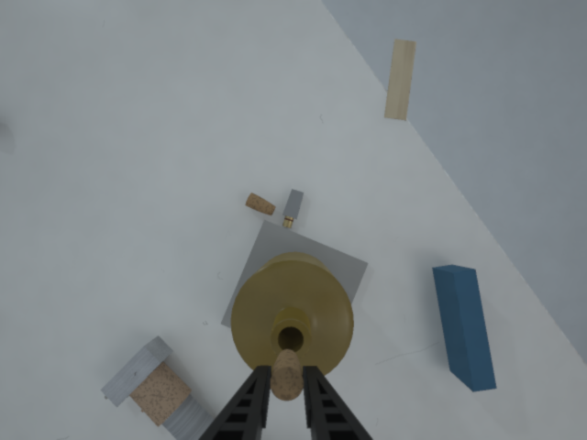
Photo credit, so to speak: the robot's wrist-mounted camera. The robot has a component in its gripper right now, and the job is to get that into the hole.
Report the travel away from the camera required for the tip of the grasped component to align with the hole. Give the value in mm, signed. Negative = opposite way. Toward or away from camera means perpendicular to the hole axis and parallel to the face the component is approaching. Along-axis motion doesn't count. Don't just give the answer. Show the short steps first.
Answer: Tip at (287, 359), hole at (290, 339)
Gap along the axis ≈ 8.5 mm
Pushed straight in, it lands at (288, 352)
Its miss has a component of 12.5 px farther from the camera
Scale that way ≈ 2.29 px/mm
Offset = 12.5 / 2.29 = 5.5 mm
Final answer: -5.5

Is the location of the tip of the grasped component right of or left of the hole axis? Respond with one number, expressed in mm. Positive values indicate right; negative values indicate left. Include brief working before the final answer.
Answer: Tip at (287, 359), hole at (290, 339)
Gap along the axis ≈ 8.5 mm
Pushed straight in, it lands at (288, 352)
Its miss has a component of 1.3 px left
Scale that way ≈ 2.25 px/mm
Offset = 1.3 / 2.25 = 0.6 mm
Final answer: -0.6

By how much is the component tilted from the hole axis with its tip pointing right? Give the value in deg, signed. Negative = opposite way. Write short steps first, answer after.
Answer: Tip at (287, 359)
20 mm back along its center line: (286, 381)
If it were straight, that would be at (285, 381)
The difference has a component of 1.3 px right
At about 2.81 px/mm, that's 1.3 / 2.81 = 0.5 mm
Its rear end leans asin(0.5 / 20) = 1° that way, so its tip points left
Final answer: -1
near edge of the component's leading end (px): (288, 349)
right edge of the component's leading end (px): (297, 360)
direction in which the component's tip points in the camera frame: [-0.01, 0.04, 1.00]
